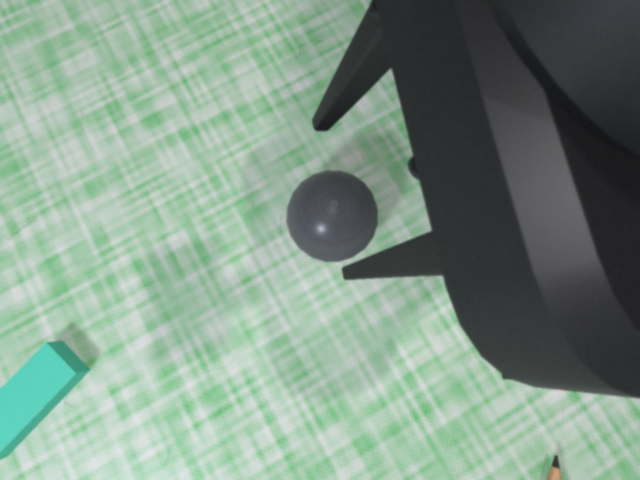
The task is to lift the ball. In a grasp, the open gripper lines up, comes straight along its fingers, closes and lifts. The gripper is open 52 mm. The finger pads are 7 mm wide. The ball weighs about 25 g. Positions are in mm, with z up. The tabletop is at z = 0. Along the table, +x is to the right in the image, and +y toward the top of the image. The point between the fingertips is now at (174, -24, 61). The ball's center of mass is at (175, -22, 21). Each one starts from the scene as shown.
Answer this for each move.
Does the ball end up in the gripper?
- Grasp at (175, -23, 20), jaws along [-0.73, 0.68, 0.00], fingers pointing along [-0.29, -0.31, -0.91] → Yes
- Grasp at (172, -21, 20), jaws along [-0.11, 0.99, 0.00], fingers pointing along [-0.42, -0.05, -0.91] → Yes
